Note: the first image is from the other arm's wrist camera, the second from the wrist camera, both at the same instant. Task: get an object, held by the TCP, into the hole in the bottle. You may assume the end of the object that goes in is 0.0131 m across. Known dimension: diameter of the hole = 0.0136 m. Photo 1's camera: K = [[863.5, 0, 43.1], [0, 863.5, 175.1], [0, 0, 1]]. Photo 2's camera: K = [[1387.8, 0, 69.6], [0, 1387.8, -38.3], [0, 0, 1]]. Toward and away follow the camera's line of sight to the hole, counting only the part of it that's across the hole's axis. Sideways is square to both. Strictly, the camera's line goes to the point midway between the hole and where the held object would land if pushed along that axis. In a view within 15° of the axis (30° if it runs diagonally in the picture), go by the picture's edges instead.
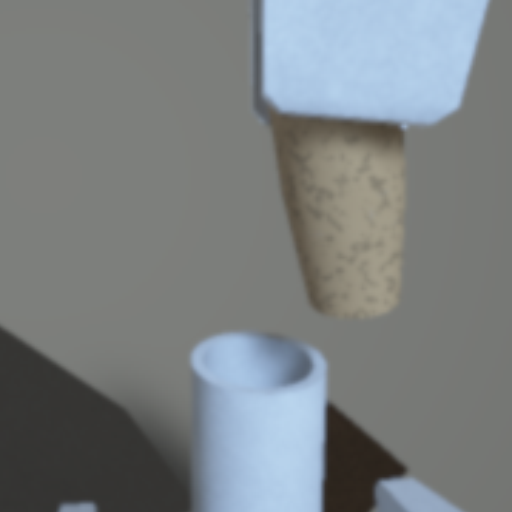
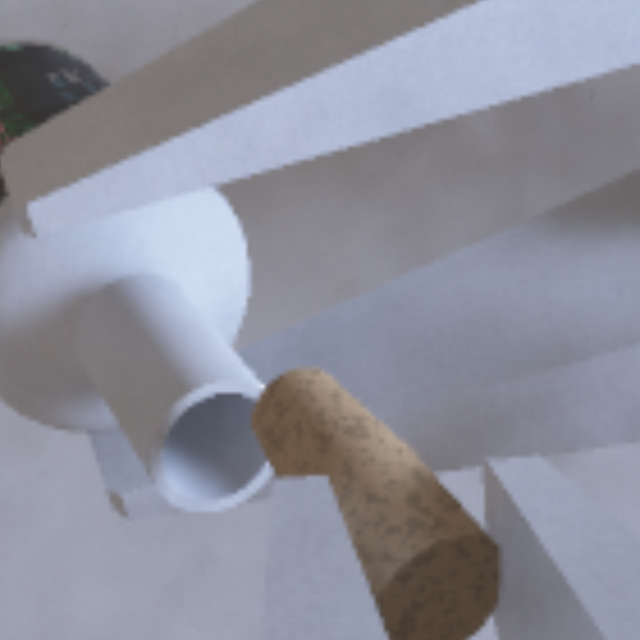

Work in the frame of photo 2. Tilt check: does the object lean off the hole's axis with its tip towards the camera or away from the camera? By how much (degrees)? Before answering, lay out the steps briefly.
If it were straight, the object would be seen about 40° from end-on
It's seen about 48° from end-on
Its rear end leans 48 - 40 = 8° away from the camera, so its tip points towards the camera
So: towards, 8°

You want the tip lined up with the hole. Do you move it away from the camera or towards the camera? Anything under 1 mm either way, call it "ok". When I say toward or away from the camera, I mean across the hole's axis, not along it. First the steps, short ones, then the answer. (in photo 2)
Photo 2: tip at (294, 407), hole at (218, 447)
Photo 1: tip at (353, 298), hole at (257, 360)
Let g be the gap along the axis, d the offset away from photo 2's camera, and s the offset to the right in photo 2
s ≈ 9.2 mm
In photo 2 it looks 1.5 mm out along the axis: 0.64 g + 0.77 d - 0.03 s = 1.5
In photo 1 it looks 7.8 mm out along the axis: 0.89 g - 0.25 d - 0.39 s = 7.8
Solving: g = 10.9 mm, d = -6.8 mm
So: away

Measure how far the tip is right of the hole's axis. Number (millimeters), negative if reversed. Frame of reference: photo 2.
9.2
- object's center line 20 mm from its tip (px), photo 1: (336, 133)
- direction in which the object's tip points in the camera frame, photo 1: [0.19, 0.94, 0.28]
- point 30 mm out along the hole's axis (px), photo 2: (342, 623)
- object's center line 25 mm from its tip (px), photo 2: (427, 582)
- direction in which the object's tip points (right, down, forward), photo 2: [-0.33, -0.34, 0.88]
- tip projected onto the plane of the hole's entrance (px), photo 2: (251, 356)
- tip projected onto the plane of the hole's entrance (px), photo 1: (349, 383)

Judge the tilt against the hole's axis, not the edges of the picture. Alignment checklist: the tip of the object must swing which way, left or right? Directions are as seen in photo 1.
left

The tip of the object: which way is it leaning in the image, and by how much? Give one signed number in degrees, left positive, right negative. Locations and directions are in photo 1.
-7°

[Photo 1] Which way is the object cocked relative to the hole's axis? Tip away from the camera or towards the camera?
away

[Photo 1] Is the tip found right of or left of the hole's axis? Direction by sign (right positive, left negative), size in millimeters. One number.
10.9

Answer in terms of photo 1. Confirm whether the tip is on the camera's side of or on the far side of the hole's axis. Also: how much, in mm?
camera's side, 3.6 mm

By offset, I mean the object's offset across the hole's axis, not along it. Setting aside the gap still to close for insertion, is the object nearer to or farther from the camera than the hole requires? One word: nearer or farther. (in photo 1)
nearer
